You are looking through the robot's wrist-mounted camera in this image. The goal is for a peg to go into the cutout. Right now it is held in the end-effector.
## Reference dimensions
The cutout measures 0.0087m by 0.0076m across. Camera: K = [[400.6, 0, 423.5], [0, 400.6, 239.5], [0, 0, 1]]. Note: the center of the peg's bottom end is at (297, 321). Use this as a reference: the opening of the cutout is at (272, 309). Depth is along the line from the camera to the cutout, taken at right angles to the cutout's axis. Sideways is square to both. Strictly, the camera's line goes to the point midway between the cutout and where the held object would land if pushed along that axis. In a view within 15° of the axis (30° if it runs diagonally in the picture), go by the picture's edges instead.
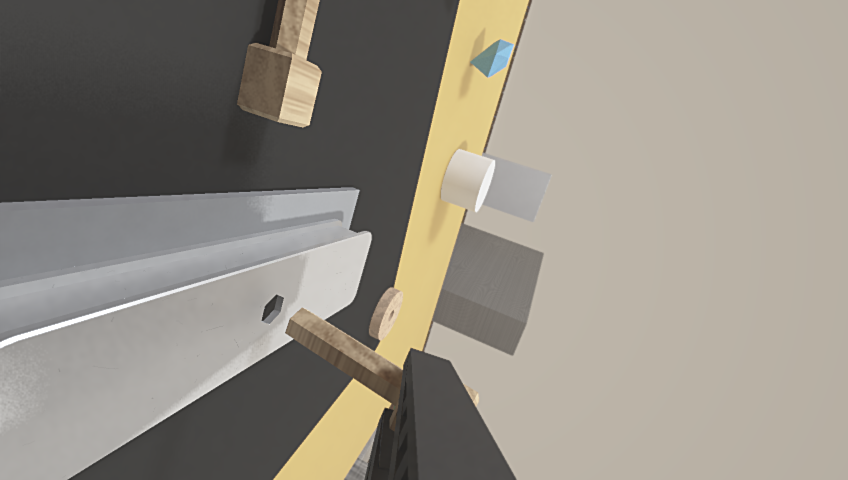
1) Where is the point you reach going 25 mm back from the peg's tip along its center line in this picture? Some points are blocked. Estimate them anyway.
(378, 373)
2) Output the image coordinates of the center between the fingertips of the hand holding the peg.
(413, 392)
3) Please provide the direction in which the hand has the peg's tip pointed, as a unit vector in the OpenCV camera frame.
[-0.85, -0.43, 0.29]
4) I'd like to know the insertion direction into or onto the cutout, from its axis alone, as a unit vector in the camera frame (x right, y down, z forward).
[-0.91, -0.35, 0.24]
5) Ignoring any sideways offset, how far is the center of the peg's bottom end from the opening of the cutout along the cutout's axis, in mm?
7.6 mm
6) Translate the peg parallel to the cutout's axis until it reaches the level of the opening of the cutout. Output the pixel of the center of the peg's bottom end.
(272, 309)
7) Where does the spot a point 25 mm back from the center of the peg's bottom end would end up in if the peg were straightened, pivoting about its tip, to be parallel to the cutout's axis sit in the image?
(384, 363)
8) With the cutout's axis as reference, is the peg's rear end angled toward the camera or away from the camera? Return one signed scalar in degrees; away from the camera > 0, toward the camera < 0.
-1.4
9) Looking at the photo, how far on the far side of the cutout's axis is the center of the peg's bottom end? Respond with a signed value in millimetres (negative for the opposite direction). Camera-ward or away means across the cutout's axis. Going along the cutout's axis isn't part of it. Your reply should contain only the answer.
0.0
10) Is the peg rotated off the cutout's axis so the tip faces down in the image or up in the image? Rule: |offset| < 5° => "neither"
Up
